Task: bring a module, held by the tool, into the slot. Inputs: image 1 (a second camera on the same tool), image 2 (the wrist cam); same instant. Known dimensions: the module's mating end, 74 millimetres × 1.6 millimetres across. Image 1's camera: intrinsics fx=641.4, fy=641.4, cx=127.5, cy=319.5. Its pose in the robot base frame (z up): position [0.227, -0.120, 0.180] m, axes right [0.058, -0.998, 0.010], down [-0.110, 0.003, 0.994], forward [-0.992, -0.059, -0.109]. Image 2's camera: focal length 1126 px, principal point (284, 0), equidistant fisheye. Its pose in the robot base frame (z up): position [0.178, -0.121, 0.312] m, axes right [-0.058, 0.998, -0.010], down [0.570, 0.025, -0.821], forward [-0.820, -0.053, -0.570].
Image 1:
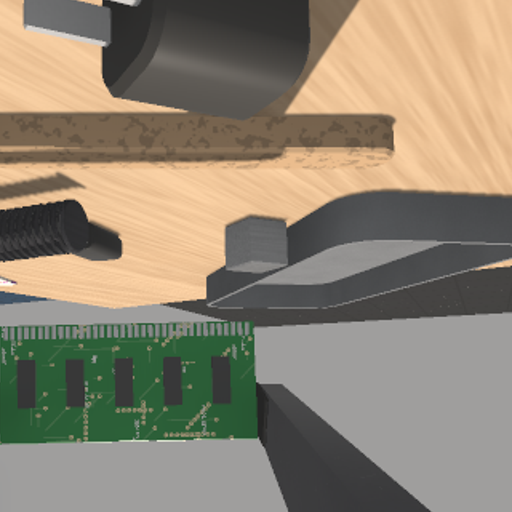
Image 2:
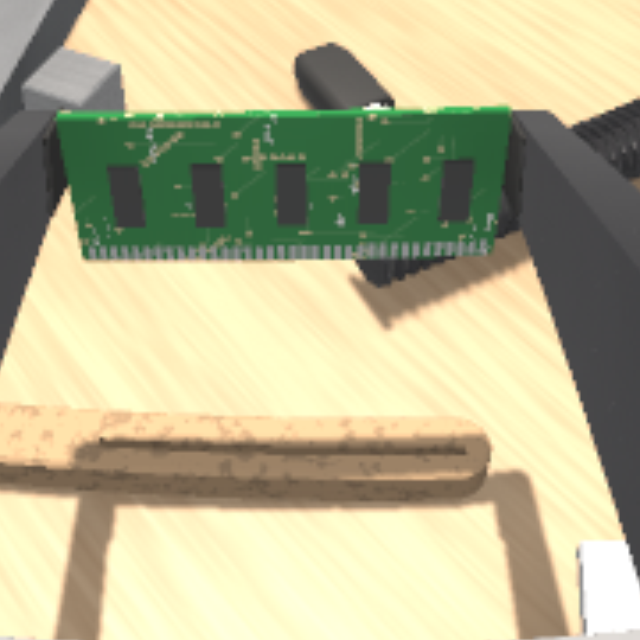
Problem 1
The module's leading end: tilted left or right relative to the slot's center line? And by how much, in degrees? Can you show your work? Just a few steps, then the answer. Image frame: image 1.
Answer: Leading end at (126, 323)
30 mm back along its center line: (128, 427)
If it were straight, that would be at (127, 427)
The difference has a component of 1.2 px right
At about 3.48 px/mm, that's 1.2 / 3.48 = 0.3 mm
Its back end leans asin(0.3 / 30) = 1° that way, so its leading end points left
Answer: Left, 1 degree

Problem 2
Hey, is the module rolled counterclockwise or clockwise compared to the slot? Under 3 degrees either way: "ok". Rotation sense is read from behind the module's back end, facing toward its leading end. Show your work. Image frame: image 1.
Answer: Across its leading end, its midline runs from (4, 326) to (247, 321)
Matched to the slot, that would run from (3, 326) to (246, 321)
So it's rolled about 2° counterclockwise
Answer: ok

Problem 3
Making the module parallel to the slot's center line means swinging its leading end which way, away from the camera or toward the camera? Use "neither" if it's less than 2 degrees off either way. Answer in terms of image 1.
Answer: neither

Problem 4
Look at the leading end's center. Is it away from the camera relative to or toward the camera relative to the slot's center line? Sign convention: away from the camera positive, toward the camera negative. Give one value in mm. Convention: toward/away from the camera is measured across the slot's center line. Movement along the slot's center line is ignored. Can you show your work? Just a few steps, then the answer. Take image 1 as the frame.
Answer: Image 1: leading end at (126, 323), slot at (129, 159)
Image 2: leading end at (287, 258), slot at (281, 450)
Let g be the gap along the axis, d the offset away from image 1's camera, and s the offset to the right in image 1
s ≈ -1.5 mm
In image 1 it looks 46.6 mm out along the axis: 0.94 g + 0.35 d = 46.6
In image 2 it looks 34.6 mm out along the axis: 0.53 g + 0.84 d + 0.01 s = 34.6
Solving: g = 44.7 mm, d = 13.0 mm
Answer: 13.0
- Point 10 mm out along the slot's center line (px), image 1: (130, 193)
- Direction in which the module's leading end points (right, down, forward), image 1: [-0.02, -1.00, 0.09]
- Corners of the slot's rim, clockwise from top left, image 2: (104, 438), (461, 445), (462, 454), (102, 447)
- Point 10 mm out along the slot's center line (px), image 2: (281, 423)
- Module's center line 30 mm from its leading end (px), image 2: (283, 131)
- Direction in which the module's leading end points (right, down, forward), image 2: [0.02, 0.83, 0.55]
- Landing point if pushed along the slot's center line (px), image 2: (289, 400)
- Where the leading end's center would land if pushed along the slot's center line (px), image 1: (124, 174)

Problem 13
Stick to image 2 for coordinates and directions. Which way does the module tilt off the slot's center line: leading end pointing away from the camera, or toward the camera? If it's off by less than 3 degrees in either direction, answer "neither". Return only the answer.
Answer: neither

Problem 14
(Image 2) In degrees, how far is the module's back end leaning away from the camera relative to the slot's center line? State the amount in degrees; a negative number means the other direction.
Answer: 1
